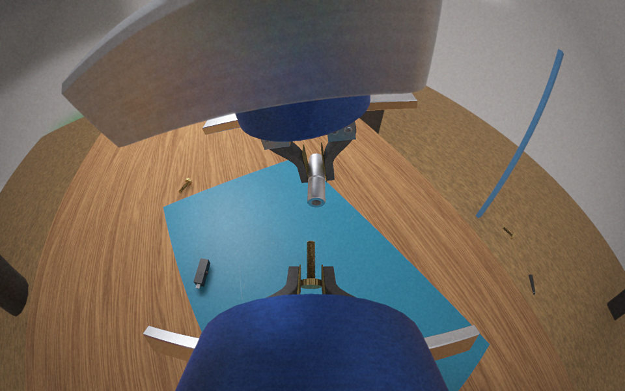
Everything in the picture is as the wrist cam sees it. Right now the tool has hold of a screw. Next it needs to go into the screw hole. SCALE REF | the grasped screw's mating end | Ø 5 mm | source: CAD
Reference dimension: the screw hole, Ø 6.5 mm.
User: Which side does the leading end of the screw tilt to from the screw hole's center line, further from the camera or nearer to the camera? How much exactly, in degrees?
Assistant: Nearer, 2°

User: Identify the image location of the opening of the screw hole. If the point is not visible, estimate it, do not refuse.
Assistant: (316,202)

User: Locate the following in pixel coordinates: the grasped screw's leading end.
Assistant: (310,242)

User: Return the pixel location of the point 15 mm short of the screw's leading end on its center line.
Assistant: (311,266)

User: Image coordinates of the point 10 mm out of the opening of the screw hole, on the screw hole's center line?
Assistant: (316,215)

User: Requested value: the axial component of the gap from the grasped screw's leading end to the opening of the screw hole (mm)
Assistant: 29.4 mm

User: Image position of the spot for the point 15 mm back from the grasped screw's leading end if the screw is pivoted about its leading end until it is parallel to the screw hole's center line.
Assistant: (310,266)

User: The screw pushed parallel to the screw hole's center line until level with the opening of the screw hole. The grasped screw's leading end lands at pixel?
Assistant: (311,201)
